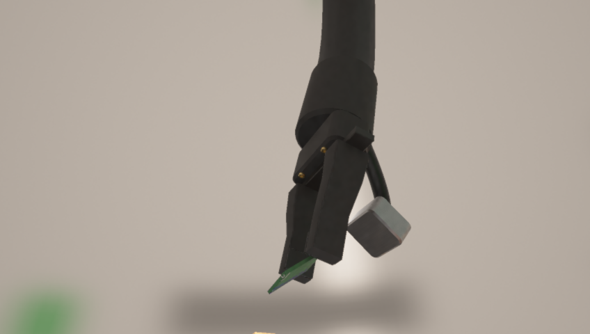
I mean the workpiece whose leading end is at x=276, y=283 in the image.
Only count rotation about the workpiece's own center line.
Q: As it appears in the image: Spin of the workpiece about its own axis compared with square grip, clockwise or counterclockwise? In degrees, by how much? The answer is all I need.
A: Counterclockwise, 8 degrees
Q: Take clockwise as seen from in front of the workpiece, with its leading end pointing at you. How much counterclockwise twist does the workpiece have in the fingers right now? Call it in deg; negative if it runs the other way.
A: +8
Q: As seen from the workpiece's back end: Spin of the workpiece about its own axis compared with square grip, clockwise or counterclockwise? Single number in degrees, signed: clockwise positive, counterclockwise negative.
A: +8
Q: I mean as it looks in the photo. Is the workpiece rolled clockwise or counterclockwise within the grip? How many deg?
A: Counterclockwise, 8 degrees
